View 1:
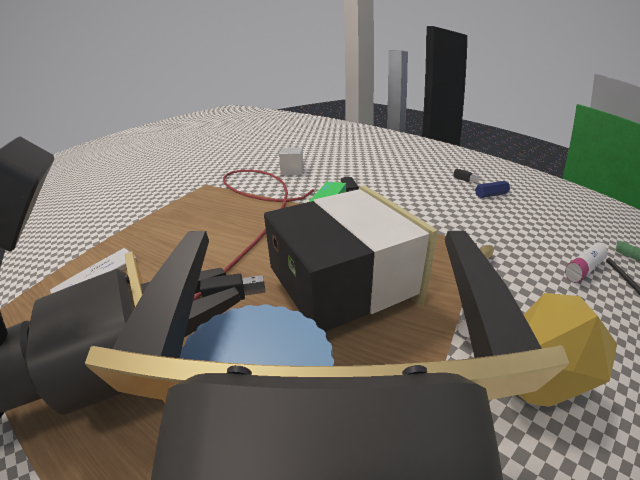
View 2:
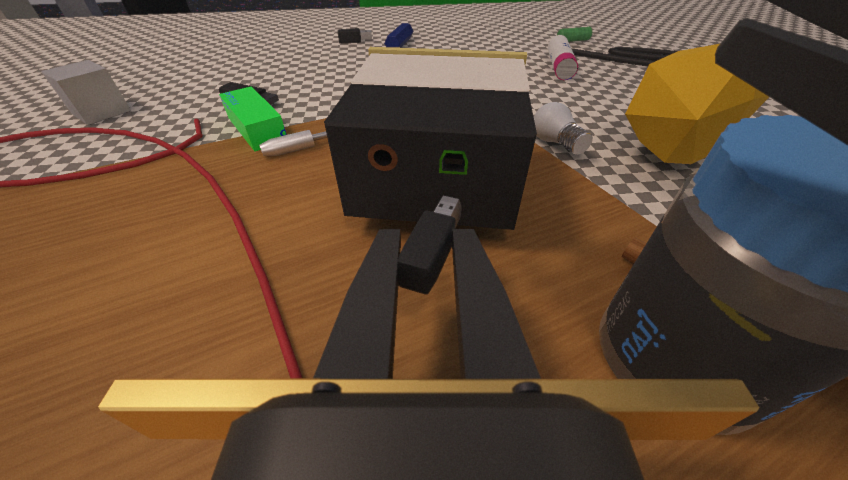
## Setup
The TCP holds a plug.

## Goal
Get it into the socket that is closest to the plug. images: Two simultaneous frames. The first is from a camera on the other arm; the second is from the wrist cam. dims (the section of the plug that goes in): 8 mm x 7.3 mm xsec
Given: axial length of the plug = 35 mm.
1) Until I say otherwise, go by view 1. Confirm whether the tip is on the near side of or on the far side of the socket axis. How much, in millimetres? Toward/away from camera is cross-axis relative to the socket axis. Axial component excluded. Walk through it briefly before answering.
View 1: tip at (264, 283), socket at (291, 265)
View 2: tip at (450, 205), socket at (453, 162)
Let g be the gap along the axis, d the offset away from view 1's camera, and s the offset downward in view 1
s ≈ 5.3 mm
In view 1 it looks 17.7 mm out along the axis: 0.96 g + 0.27 d = 17.7
In view 2 it looks 0.9 mm across the axis (right is positive): -0.76 d + 0.65 s = 0.9
Solving: g = 17.5 mm, d = 3.3 mm
Final answer: far side, 3.3 mm
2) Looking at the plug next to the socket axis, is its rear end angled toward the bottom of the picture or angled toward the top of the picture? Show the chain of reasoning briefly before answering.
Tip at (264, 283)
30 mm back along its center line: (211, 290)
If it were straight, that would be at (213, 298)
The difference has a component of 8.2 px toward the top of the picture
At about 1.82 px/mm, that's 8.2 / 1.82 = 4.5 mm
Its rear end leans asin(4.5 / 30) = 9° that way, so its tip points toward the bottom of the picture
Final answer: up
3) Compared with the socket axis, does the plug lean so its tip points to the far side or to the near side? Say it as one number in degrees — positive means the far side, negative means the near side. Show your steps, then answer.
If it were straight, the plug would be seen about 80° from end-on
It's seen about 89° from end-on
Its rear end leans 89 - 80 = 9° to the far side, so its tip points to the near side
Final answer: -9
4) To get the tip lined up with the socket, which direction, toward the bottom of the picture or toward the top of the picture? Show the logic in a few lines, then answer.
Tip at (264, 283), socket at (291, 265)
Gap along the axis ≈ 17.5 mm
Pushed straight in, it lands at (292, 274)
Its miss has a component of 9.3 px toward the bottom of the picture
Scale that way ≈ 1.75 px/mm
Offset = 9.3 / 1.75 = 5.3 mm
Final answer: up
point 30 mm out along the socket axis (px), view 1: (241, 280)
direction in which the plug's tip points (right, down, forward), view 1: [0.97, -0.13, 0.21]
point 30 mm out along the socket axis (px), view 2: (446, 214)
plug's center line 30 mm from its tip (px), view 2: (419, 265)
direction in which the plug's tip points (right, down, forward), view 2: [0.35, -0.64, 0.68]
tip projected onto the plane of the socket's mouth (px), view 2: (454, 176)
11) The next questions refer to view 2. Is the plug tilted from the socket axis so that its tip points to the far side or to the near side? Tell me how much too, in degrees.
0 deg
